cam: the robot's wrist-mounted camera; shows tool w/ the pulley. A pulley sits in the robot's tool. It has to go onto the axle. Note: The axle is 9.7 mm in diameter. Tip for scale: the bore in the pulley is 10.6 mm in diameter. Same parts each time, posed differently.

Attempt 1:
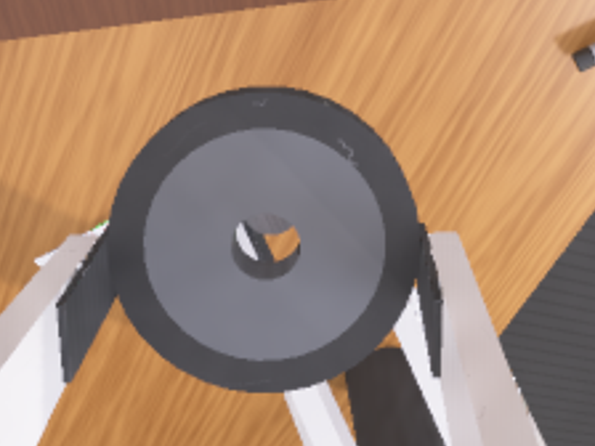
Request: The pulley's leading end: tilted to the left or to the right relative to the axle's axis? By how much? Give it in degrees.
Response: 0°
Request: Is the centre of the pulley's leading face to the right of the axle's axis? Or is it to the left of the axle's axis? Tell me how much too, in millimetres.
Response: 0 mm
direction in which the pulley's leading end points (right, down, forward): [-0.07, -0.17, 0.98]

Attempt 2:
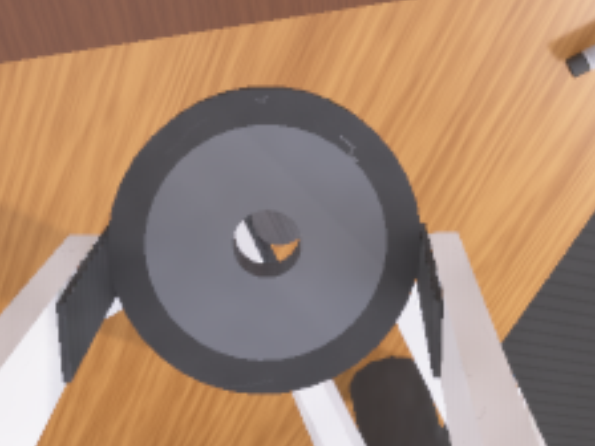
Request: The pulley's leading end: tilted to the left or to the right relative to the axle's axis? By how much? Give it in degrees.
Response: left, 2°
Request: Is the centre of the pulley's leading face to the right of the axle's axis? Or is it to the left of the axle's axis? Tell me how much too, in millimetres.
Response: left, 2 mm
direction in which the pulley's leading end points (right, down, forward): [-0.12, -0.11, 0.99]

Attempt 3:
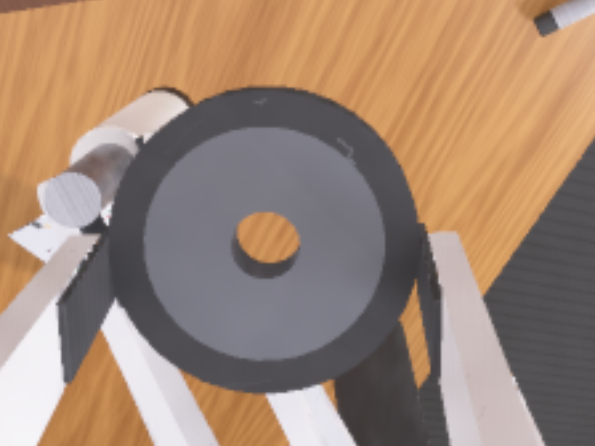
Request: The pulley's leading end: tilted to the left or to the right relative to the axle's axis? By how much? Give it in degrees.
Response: 0°
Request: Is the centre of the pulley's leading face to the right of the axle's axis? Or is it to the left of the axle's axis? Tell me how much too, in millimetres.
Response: right, 34 mm
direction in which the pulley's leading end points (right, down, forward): [-0.04, -0.14, 0.99]

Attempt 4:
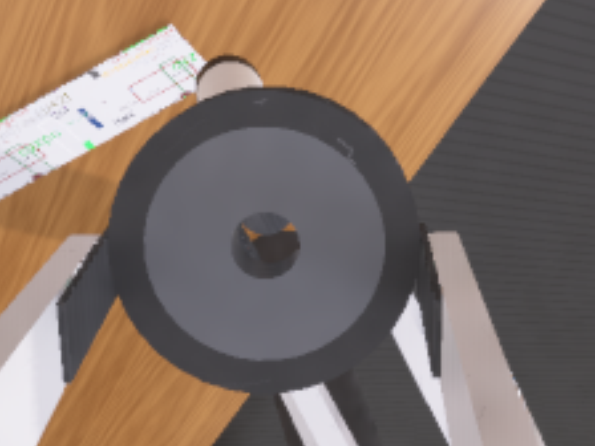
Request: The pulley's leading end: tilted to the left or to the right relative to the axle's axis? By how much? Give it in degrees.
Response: right, 8°
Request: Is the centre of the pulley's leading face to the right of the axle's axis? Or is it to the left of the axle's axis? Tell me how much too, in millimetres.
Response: left, 1 mm
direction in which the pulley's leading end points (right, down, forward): [-0.04, -0.14, 0.99]

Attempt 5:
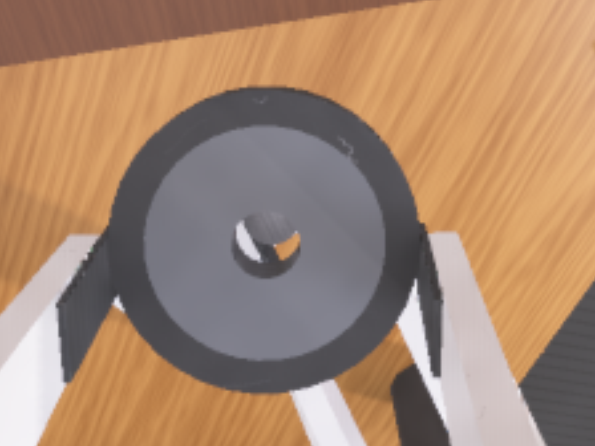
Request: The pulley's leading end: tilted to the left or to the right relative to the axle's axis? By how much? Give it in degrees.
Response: left, 3°
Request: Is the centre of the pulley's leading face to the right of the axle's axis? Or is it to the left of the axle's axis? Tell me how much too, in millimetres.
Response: 0 mm
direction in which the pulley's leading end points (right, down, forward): [-0.07, -0.13, 0.99]

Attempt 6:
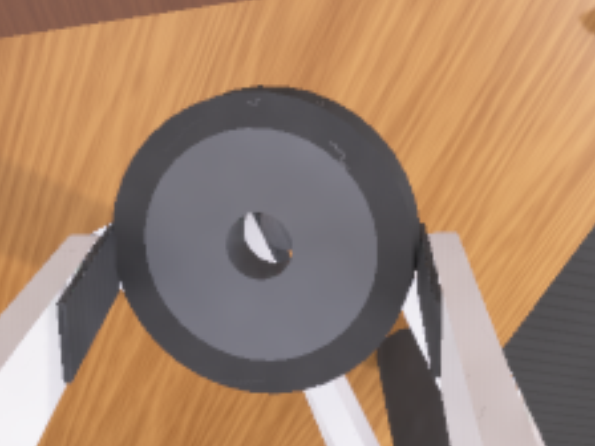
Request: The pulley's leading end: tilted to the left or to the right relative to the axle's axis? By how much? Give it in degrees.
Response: right, 11°
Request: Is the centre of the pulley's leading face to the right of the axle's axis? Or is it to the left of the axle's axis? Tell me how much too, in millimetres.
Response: left, 2 mm
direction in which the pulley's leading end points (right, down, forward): [0.15, -0.16, 0.98]

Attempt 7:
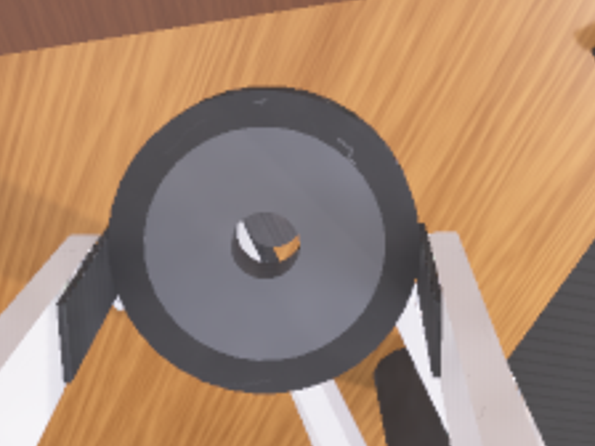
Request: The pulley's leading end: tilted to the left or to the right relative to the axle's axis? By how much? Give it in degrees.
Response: 0°
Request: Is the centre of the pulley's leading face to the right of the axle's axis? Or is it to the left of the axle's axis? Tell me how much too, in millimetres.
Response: 0 mm
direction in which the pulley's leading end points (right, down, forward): [-0.04, -0.14, 0.99]

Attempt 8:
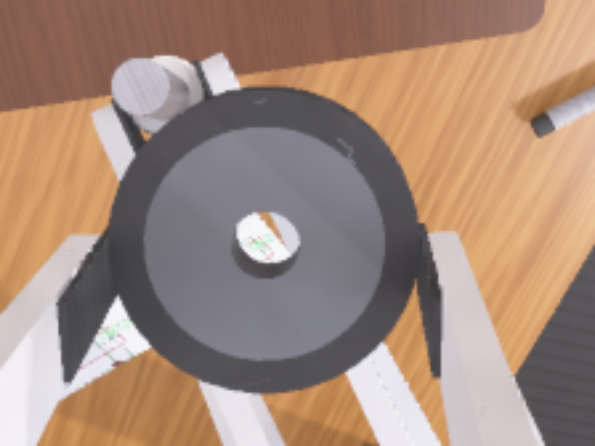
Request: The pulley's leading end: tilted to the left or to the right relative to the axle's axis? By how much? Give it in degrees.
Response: right, 2°
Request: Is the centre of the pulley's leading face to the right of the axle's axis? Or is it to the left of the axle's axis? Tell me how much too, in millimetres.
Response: right, 22 mm
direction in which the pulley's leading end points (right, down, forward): [-0.04, -0.14, 0.99]
